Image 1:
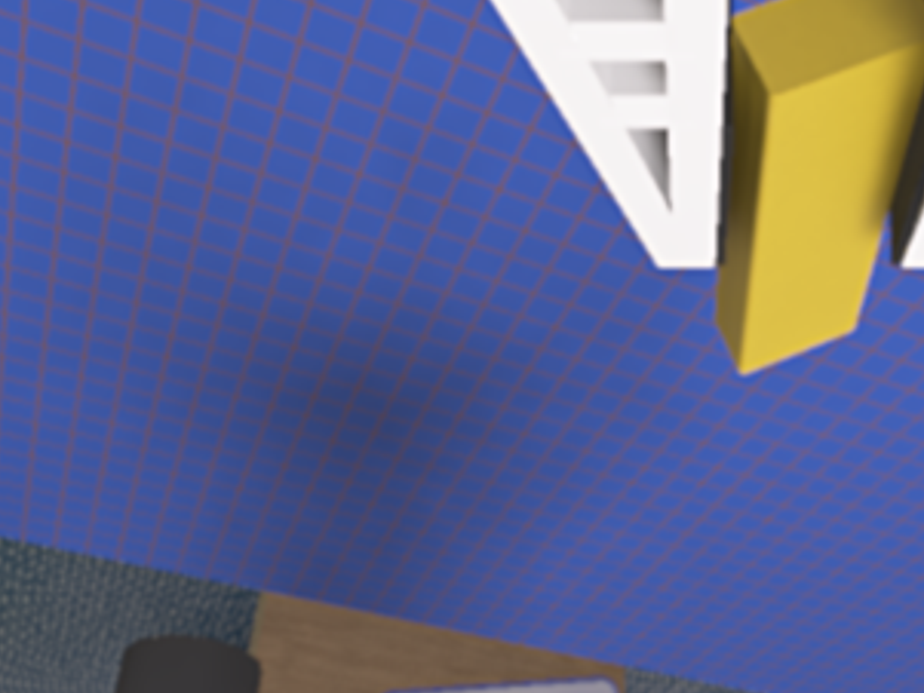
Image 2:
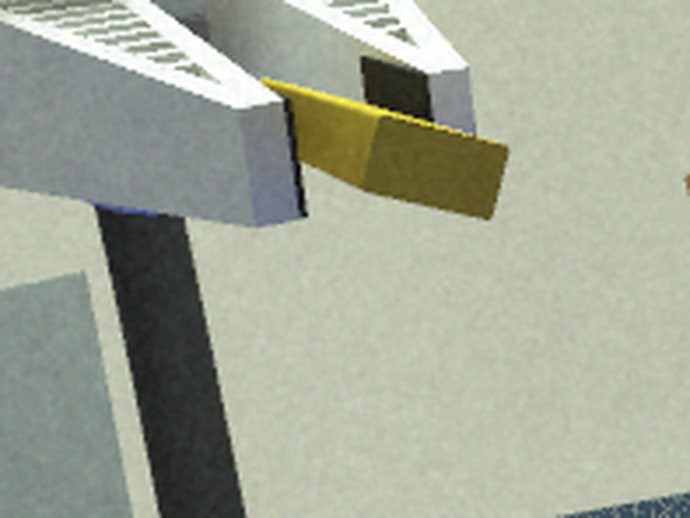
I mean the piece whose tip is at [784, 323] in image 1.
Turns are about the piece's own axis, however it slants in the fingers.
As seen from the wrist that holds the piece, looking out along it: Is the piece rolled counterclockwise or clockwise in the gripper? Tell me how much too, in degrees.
23.7 degrees counterclockwise
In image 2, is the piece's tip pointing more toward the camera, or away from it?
toward
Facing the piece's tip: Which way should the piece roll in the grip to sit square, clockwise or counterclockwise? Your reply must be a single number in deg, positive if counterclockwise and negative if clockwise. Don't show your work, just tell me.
23.7
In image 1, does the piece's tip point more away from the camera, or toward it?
away
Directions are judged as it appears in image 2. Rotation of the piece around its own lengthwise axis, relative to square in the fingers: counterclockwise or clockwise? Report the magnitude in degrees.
23.7 degrees clockwise
